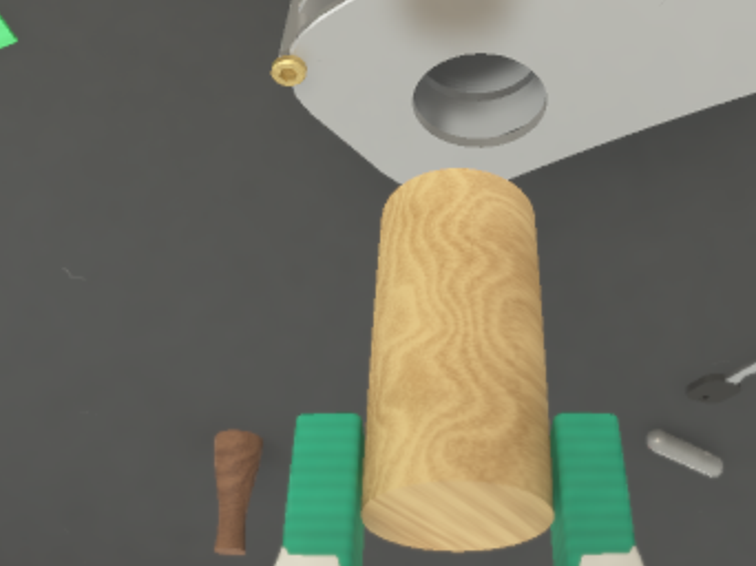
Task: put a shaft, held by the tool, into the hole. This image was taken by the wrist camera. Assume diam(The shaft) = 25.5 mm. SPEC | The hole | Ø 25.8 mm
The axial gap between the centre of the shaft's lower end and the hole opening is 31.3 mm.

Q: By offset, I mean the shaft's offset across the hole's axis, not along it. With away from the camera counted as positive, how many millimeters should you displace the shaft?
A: 1.9 mm
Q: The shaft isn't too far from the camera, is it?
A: No, it isn't.
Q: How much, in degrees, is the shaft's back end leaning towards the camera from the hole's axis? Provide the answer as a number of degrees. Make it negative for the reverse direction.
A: 6
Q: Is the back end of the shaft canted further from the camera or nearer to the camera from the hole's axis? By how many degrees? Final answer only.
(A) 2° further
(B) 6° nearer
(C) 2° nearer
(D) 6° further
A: B
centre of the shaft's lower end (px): (458, 223)
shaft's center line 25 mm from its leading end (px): (457, 345)
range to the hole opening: 15.2 cm
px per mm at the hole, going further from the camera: 3.6
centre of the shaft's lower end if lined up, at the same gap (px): (484, 229)
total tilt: 6°
